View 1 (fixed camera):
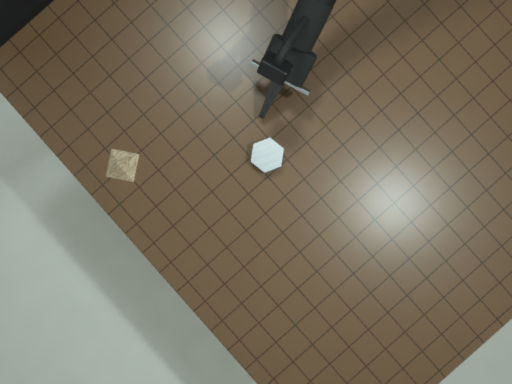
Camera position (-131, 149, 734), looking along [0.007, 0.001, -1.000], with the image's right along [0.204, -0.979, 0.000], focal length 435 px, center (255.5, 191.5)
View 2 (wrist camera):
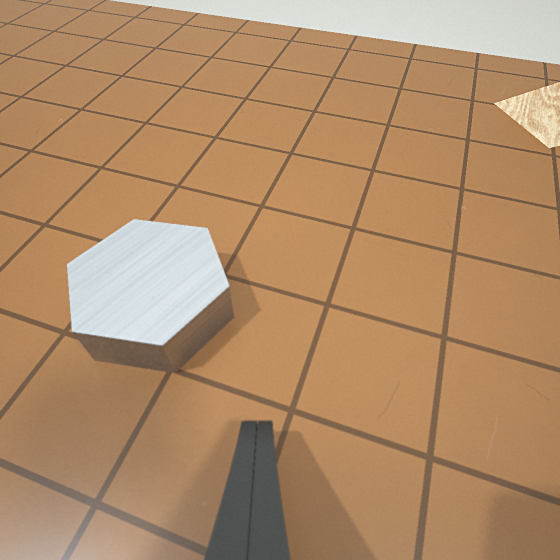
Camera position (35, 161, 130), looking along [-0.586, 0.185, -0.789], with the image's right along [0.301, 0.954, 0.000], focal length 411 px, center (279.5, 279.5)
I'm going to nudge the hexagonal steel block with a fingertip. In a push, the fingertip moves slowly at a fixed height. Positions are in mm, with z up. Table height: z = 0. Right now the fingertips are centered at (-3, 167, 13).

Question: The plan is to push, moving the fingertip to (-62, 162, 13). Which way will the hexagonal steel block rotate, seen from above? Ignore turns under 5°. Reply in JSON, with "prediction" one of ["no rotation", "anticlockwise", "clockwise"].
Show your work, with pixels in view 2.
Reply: The push goes from (257, 428) to (201, 276).
In view 2, it goes mostly up.
The center of mass is at (153, 291). Projected to the push's height, it's at (151, 286).
The push's line passes right of the center of mass.
Pushing up, right of the center of mass, turns it counterclockwise.
Answer: {"prediction": "anticlockwise"}
